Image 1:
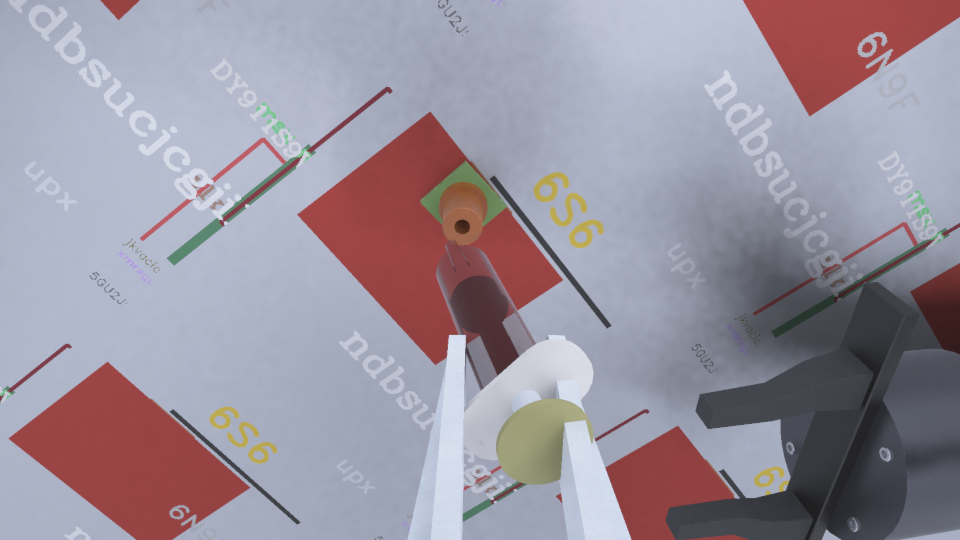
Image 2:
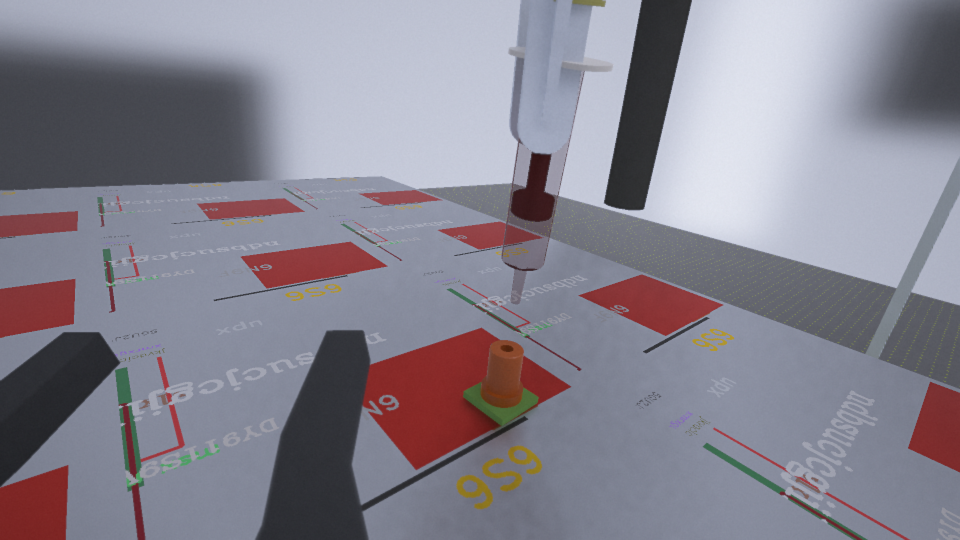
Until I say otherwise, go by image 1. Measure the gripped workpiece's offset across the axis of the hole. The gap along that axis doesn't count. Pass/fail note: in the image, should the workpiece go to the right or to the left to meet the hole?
To the right
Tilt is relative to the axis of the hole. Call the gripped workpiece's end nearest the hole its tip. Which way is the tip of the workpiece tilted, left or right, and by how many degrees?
Left, 12.1 degrees
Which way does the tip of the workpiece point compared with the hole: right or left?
Left
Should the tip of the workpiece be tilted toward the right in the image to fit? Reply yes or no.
yes
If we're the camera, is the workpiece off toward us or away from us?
toward us
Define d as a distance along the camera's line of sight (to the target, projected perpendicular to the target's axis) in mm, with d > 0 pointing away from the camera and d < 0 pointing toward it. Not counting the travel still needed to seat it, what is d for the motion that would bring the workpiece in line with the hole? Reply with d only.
1.3
